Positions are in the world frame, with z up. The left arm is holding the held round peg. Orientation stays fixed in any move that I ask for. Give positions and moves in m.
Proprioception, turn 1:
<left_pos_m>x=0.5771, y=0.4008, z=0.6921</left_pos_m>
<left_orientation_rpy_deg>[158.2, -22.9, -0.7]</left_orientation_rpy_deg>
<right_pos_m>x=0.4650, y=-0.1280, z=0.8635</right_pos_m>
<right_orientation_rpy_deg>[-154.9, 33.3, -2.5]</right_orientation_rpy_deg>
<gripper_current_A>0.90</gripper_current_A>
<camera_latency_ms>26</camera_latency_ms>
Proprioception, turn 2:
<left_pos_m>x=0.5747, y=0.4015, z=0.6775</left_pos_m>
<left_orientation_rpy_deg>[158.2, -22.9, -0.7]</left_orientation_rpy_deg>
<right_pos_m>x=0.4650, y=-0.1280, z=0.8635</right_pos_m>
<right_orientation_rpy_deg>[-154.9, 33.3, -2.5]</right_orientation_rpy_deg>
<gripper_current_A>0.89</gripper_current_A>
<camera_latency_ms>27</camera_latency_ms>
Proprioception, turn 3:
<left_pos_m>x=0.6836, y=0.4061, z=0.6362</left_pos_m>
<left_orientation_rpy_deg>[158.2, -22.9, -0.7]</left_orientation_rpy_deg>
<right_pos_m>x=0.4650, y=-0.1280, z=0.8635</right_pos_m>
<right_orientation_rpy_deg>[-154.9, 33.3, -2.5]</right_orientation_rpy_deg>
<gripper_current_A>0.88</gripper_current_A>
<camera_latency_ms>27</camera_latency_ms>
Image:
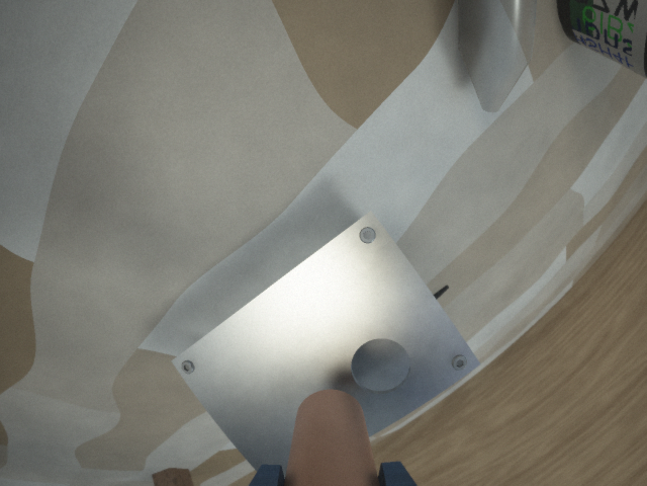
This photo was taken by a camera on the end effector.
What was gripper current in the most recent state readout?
0.88 A
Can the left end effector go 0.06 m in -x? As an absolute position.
x=0.6236, y=0.4061, z=0.6362
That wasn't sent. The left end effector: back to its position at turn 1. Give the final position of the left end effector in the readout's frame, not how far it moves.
x=0.5771, y=0.4008, z=0.6921
